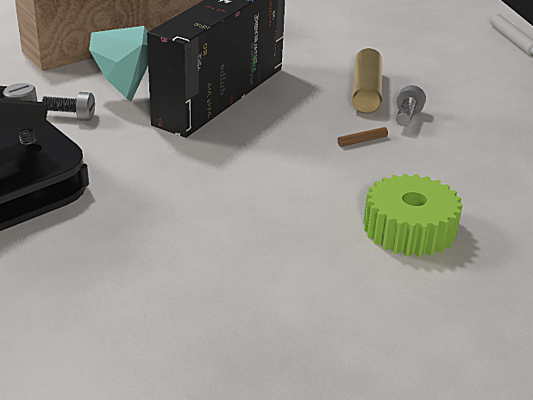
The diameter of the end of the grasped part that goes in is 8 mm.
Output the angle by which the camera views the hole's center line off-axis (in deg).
60
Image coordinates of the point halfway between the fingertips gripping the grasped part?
[36, 108]
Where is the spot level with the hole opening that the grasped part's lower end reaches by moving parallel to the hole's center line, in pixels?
[29, 146]
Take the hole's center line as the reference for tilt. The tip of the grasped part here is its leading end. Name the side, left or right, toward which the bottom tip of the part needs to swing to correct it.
left
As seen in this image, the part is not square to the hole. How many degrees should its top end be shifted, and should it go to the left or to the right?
2 degrees, to the right
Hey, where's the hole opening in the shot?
[32, 148]
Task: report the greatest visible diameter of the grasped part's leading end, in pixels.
16
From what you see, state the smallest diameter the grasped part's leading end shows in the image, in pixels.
7
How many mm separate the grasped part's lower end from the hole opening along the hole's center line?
3 mm
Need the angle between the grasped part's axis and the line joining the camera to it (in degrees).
64
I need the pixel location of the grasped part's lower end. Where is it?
[28, 141]
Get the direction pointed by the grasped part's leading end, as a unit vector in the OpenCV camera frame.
[0.05, 0.83, 0.56]
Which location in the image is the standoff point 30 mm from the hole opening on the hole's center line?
[25, 93]
